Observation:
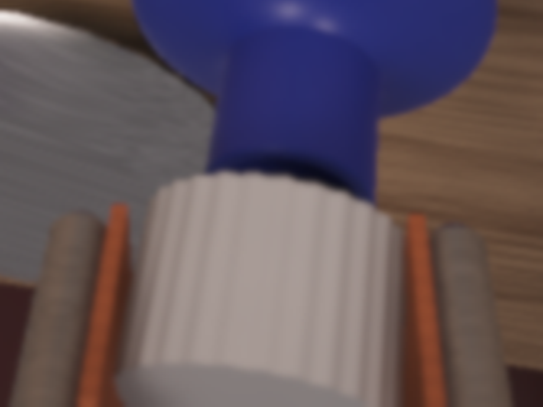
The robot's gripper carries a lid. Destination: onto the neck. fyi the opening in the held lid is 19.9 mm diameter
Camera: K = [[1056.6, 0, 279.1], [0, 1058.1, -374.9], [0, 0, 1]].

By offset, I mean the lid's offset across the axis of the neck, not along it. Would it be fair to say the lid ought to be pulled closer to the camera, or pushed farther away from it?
pushed
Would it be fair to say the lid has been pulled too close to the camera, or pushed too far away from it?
pulled
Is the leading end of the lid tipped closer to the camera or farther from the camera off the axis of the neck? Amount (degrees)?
closer, 7.3 degrees
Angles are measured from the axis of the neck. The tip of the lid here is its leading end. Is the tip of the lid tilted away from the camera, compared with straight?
No
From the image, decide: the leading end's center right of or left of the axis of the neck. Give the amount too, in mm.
left, 1 mm
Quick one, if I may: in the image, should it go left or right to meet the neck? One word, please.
right
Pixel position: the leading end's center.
(276, 231)
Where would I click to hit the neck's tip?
(287, 199)
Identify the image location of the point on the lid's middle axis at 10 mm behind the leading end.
(261, 353)
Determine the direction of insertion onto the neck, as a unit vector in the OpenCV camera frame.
[0.12, -0.54, 0.83]
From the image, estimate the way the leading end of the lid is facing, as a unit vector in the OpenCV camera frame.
[0.13, -0.64, 0.75]
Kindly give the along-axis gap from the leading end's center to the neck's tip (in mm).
7 mm
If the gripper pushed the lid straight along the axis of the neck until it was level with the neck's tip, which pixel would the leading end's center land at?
(284, 163)
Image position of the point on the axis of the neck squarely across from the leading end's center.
(280, 266)
